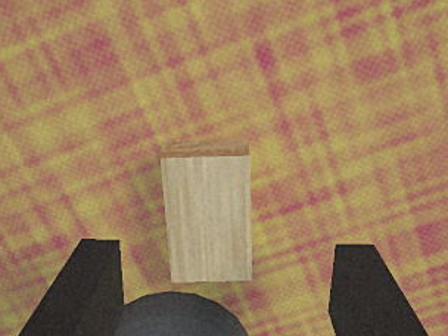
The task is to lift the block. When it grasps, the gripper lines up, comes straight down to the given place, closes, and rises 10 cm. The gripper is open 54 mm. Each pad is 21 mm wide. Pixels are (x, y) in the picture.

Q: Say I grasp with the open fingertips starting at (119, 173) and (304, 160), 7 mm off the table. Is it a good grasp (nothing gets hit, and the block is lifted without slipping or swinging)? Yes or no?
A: Yes
